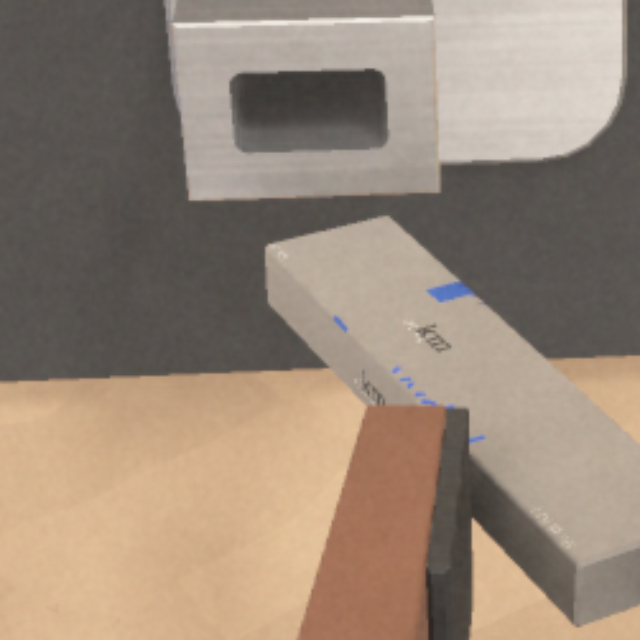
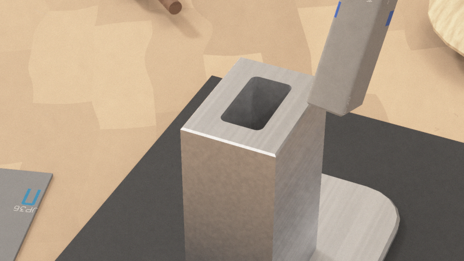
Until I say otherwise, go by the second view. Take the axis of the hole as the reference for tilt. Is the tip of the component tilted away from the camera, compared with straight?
No

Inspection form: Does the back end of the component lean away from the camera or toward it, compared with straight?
The back end leans 22° away from the camera.

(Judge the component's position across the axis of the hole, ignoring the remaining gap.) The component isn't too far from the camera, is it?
No, it isn't.

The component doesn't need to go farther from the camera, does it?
Yes, it does.

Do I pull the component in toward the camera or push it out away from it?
Push it out away from the camera, 4.8 mm.

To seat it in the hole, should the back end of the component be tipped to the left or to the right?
left

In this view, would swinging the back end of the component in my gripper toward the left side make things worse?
No

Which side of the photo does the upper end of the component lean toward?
The right.

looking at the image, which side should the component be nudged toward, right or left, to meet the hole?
left
